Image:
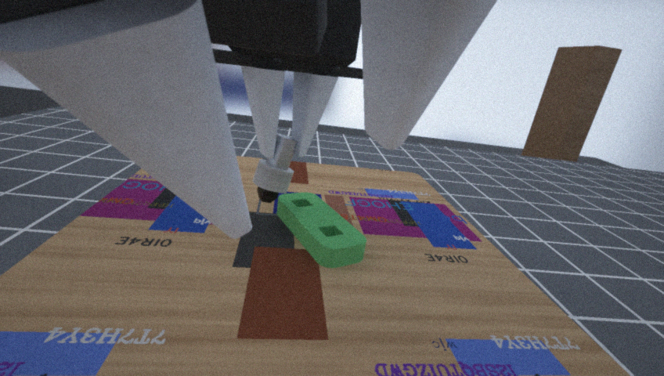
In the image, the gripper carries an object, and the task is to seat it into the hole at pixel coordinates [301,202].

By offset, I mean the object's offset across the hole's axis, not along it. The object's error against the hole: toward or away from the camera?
Toward
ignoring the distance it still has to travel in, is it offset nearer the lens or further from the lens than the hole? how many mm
nearer the lens, 9 mm
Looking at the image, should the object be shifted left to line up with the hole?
No
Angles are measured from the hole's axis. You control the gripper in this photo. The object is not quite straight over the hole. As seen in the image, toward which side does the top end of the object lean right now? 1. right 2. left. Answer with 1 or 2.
1
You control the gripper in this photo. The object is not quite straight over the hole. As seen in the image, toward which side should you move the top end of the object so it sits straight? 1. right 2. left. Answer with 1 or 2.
2
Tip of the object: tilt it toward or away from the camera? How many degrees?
Away, 7°
